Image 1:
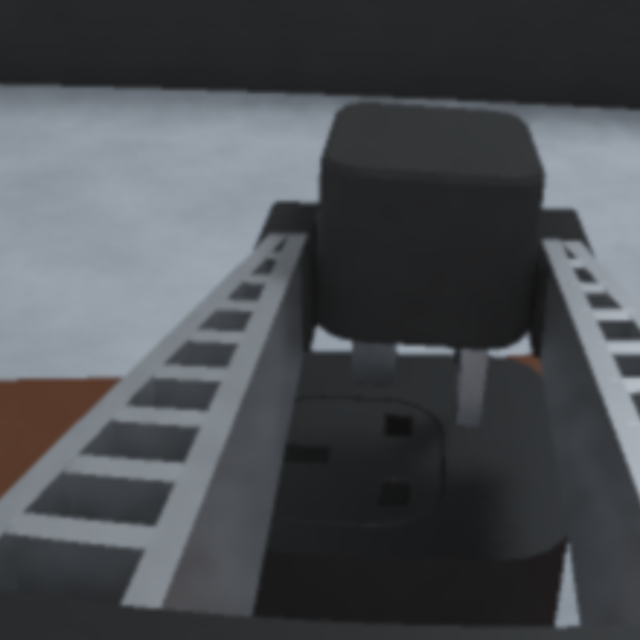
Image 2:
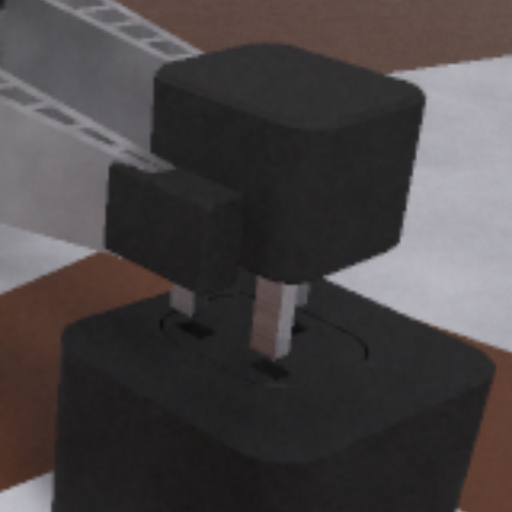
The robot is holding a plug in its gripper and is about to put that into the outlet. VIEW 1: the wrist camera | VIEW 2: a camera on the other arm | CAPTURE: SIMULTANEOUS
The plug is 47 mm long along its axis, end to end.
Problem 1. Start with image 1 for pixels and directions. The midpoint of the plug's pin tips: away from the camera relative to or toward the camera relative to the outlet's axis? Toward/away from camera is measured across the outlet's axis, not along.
away
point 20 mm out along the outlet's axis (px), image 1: (344, 359)
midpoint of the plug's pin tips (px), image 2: (260, 318)

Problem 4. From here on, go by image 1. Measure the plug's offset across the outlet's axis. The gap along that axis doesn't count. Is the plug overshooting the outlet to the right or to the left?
right

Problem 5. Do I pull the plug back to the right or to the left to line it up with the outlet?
left
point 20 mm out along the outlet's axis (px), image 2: (277, 249)

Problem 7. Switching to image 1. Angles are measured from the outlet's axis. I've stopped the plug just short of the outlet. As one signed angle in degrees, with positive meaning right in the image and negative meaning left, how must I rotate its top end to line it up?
-3°

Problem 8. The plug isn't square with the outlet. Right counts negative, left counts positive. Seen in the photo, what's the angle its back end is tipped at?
-3°
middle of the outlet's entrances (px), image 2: (263, 337)
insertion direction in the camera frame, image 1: [-0.01, 0.95, 0.31]
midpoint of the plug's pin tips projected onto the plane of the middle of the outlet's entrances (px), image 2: (253, 366)
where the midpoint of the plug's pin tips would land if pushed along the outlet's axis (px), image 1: (411, 433)
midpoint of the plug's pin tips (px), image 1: (413, 383)
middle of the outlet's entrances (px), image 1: (344, 455)
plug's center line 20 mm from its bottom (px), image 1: (421, 285)
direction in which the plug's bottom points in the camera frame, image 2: [-0.03, 0.81, 0.58]
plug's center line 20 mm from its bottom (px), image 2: (271, 223)
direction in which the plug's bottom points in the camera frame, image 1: [-0.05, 0.95, 0.32]

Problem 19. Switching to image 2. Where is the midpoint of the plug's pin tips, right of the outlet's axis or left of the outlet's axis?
left

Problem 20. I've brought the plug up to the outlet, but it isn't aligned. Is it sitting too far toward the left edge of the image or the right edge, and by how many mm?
The left edge, 1.2 mm

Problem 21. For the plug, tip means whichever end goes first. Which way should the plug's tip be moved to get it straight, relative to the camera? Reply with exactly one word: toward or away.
toward

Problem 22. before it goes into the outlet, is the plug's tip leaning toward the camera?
no
